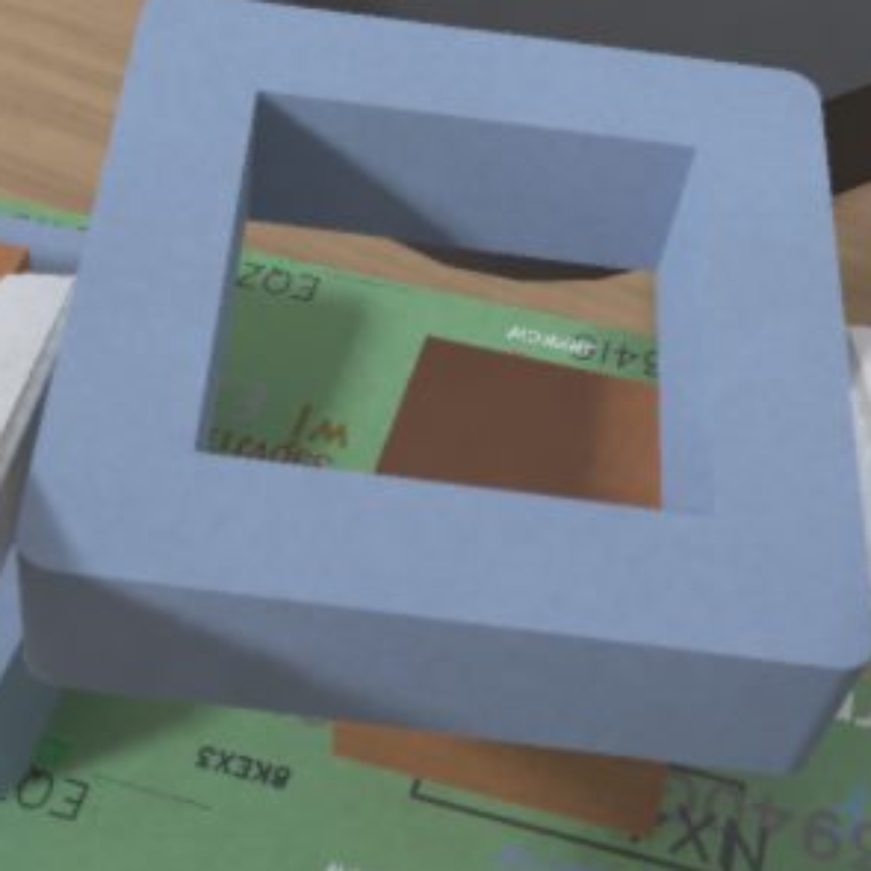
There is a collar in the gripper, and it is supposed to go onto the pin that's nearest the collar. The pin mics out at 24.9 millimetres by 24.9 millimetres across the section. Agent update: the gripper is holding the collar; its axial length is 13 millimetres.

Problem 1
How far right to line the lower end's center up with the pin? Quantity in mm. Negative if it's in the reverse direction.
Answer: 7.8
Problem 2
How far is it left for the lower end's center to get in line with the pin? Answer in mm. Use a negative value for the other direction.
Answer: -7.8
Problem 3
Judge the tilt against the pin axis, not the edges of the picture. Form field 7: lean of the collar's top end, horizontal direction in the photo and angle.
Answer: Right, 6°
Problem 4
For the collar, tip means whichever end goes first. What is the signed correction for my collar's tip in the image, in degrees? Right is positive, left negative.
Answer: 6°
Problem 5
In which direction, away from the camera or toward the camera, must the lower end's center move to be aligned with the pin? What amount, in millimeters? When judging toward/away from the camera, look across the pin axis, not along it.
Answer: 2.3 mm away
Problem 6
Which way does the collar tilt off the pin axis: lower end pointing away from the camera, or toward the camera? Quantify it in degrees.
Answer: 4° away
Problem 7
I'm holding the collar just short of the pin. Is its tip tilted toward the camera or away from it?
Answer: Away from the camera.
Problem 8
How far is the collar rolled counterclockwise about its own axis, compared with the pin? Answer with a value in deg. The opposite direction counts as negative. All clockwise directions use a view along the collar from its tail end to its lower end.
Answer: 12
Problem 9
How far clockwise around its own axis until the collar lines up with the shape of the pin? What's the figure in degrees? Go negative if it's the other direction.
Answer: 12
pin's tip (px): (546, 490)
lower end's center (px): (440, 411)
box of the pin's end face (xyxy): [330, 334, 745, 672]
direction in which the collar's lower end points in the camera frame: [-0.10, 0.65, 0.75]
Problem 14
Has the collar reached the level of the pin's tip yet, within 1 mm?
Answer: no
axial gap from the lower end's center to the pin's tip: 10.1 mm
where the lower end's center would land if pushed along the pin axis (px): (436, 505)
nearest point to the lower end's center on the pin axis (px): (556, 395)
